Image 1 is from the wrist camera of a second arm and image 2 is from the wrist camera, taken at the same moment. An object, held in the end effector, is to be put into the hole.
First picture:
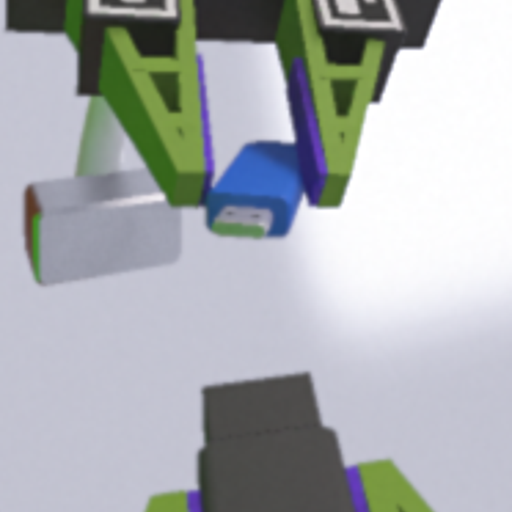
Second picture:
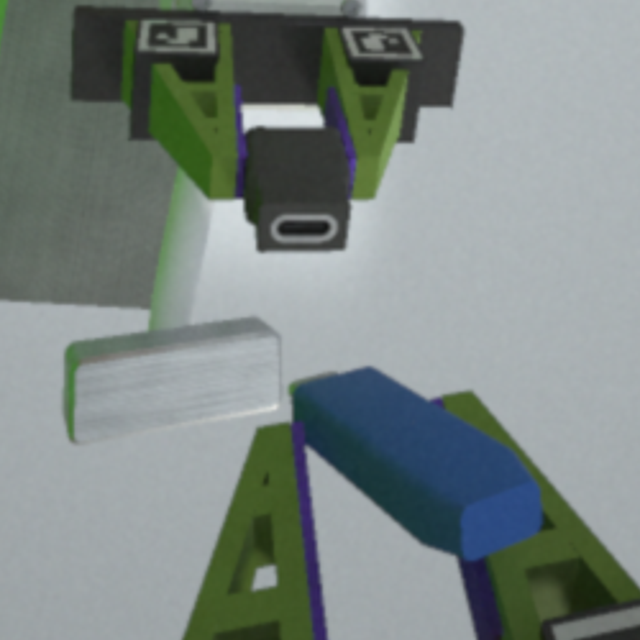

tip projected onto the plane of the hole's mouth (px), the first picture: (258, 338)
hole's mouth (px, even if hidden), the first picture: (256, 401)
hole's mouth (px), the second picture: (304, 228)
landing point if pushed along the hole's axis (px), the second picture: (298, 290)
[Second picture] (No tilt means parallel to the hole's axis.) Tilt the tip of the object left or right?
Right
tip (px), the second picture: (312, 384)
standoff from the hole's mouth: 20.2 mm
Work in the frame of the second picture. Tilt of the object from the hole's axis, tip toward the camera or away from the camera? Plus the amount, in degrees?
away, 21.0°
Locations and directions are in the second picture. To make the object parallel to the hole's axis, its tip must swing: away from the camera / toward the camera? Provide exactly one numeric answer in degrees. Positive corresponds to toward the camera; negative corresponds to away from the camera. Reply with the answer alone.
21.0
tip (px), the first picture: (239, 230)
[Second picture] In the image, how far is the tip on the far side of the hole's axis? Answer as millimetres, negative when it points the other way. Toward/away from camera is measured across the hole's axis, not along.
11.8
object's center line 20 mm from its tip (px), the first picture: (260, 191)
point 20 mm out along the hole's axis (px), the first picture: (238, 290)
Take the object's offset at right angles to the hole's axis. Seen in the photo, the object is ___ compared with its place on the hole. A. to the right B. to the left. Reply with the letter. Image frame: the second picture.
B
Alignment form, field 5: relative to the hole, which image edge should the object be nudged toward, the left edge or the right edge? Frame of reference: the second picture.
Right edge
